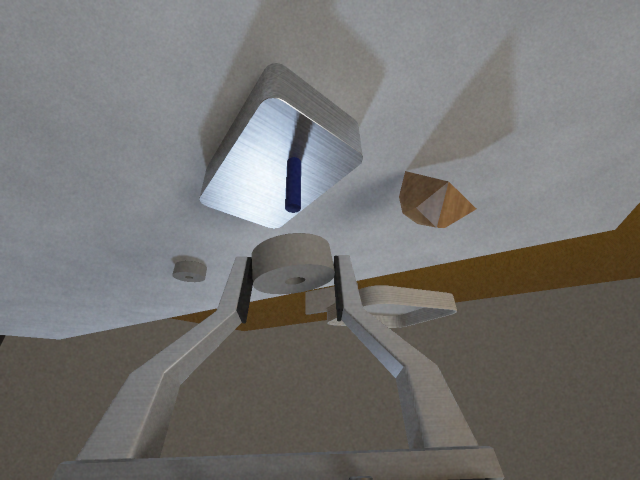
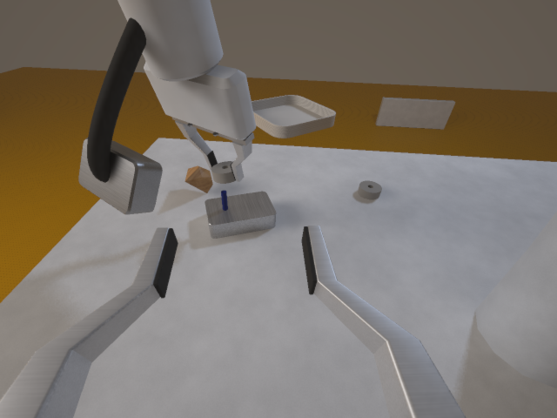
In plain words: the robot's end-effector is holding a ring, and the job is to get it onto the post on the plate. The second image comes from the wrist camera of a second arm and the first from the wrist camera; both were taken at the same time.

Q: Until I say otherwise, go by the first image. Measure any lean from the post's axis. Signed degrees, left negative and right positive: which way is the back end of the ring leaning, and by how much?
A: +8°

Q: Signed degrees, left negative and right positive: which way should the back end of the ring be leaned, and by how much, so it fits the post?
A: -8°

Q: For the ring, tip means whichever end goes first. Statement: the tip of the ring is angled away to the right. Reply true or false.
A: false

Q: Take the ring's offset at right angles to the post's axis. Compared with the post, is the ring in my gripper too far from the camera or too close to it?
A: It's too far from the camera.

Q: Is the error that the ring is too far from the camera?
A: Yes
